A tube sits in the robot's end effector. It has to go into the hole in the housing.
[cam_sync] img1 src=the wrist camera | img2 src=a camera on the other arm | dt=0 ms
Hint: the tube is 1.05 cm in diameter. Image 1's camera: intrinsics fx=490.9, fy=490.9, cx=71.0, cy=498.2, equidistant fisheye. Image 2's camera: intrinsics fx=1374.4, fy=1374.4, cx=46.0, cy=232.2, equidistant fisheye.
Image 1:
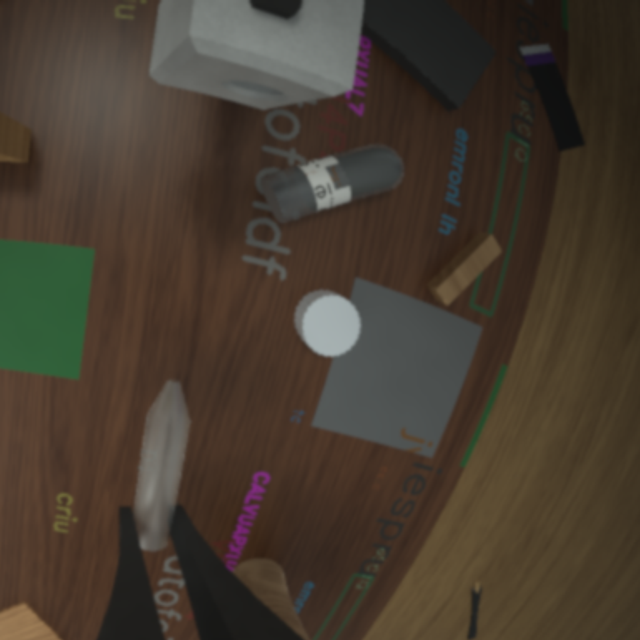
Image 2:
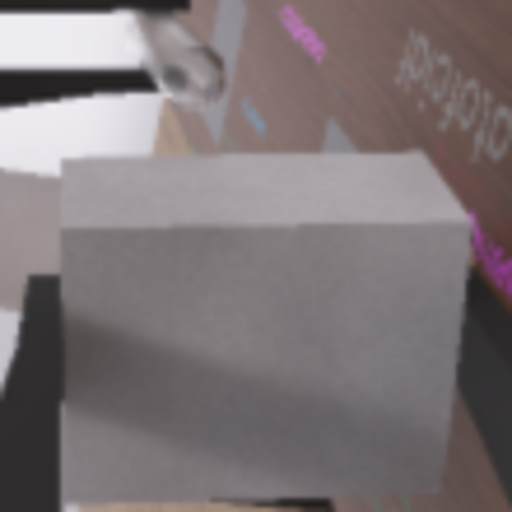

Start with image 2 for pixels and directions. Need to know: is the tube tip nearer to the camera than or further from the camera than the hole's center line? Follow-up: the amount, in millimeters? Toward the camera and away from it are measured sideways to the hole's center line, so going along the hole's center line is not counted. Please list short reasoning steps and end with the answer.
Image 2: tip at [210, 92], hole at [237, 308]
Image 1: tip at [174, 380], hole at [255, 91]
Let g be the gap along the axis, d the offset away from image 2's camera, and s the offset to the right in image 2
s ≈ 4.6 mm
In image 2 it looks 32.8 mm out along the axis: 0.45 g - 0.89 d + 0.03 s = 32.8
In image 1 it looks 66.3 mm out along the axis: 0.97 g + 0.14 d + 0.19 s = 66.3
Solving: g = 67.8 mm, d = -2.4 mm
So: 2.4 mm nearer
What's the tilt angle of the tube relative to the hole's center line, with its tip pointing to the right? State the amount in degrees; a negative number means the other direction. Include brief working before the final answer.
Tip at [210, 92]
30 mm back along its center line: [169, 51]
If it were straight, that would be at [192, 42]
The difference has a component of 25.0 px to the left
At about 5.77 px/mm, that's 25.0 / 5.77 = 4.3 mm
Its tail end leans asin(4.3 / 30) = 8° that way, so its tip points to the right
So: 8
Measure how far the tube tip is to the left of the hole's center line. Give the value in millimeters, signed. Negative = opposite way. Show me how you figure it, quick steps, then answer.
Tip at [210, 92], hole at [237, 308]
Gap along the axis ≈ 67.7 mm
Pushed straight in, it lands at [272, 274]
Its miss has a component of 42.6 px to the right
Scale that way ≈ 9.33 px/mm
Offset = 42.6 / 9.33 = 4.6 mm
So: -4.6
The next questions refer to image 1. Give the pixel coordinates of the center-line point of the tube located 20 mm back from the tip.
[162, 457]
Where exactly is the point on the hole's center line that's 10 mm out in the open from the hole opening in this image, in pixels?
[247, 135]
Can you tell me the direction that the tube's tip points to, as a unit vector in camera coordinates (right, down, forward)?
[0.06, -0.87, -0.50]
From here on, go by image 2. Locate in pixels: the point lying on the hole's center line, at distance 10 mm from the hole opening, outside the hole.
[227, 270]
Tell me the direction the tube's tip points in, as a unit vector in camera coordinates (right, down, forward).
[0.12, 0.33, -0.93]
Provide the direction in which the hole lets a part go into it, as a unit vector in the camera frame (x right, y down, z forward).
[-0.01, 0.38, -0.92]
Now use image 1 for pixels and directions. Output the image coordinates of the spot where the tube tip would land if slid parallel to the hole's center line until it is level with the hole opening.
[230, 88]
